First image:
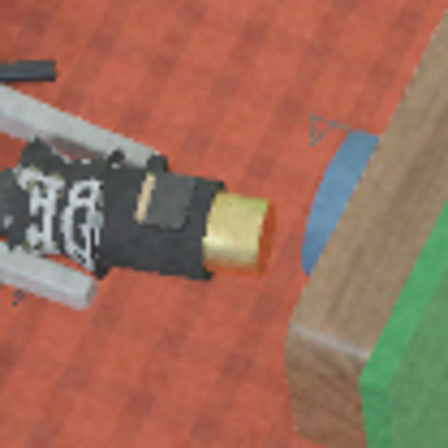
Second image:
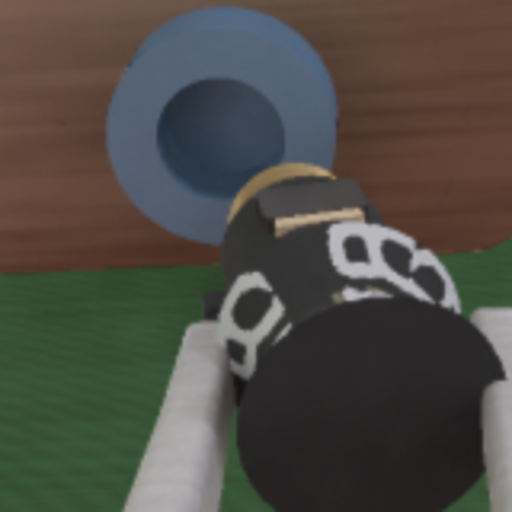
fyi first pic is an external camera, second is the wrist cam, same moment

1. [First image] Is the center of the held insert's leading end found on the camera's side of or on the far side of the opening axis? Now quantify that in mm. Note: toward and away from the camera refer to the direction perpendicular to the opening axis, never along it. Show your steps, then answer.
The first image: tip at (266, 239), opening at (334, 202)
The second image: tip at (290, 220), opening at (220, 140)
Let g be the gap along the axis, d the offset away from the first image's camera, and s the offset downward in the first image
s ≈ 9.3 mm
In the first image it looks 8.1 mm out along the axis: 0.97 g - 0.25 d = 8.1
In the second image it looks 5.9 mm out along the axis: 0.36 g + 0.93 d + 0.08 s = 5.9
Solving: g = 8.9 mm, d = 2.1 mm
Answer: far side, 2.1 mm
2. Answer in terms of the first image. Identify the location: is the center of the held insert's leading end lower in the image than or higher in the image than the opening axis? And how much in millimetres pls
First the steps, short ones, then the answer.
Tip at (266, 239), opening at (334, 202)
Gap along the axis ≈ 9.0 mm
Pushed straight in, it lands at (317, 258)
Its miss has a component of 58.4 px down in the image
Scale that way ≈ 6.28 px/mm
Offset = 58.4 / 6.28 = 9.3 mm
Answer: lower, 9.3 mm
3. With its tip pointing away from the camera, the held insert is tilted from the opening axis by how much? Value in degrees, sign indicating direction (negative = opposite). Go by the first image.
4
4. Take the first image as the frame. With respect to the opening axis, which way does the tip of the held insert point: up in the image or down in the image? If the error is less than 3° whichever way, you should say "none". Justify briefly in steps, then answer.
Tip at (266, 239)
30 mm back along its center line: (85, 210)
If it were straight, that would be at (98, 176)
The difference has a component of 36.8 px down in the image
At about 6.19 px/mm, that's 36.8 / 6.19 = 5.9 mm
Its rear end leans asin(5.9 / 30) = 11° that way, so its tip points up in the image
Answer: up
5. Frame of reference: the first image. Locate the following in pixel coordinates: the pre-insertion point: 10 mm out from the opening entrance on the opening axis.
(277, 181)
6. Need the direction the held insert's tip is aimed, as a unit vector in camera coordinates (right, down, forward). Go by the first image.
[0.98, 0.16, -0.11]
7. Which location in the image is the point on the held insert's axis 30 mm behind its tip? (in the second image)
(349, 360)
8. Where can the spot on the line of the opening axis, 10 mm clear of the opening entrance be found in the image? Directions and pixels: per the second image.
(211, 174)
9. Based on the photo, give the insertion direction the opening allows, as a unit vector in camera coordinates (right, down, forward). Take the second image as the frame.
[0.03, -0.42, 0.91]
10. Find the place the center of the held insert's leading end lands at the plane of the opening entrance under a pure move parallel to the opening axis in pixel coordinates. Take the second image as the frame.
(294, 187)
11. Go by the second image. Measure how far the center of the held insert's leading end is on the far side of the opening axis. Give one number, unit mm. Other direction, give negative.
3.7
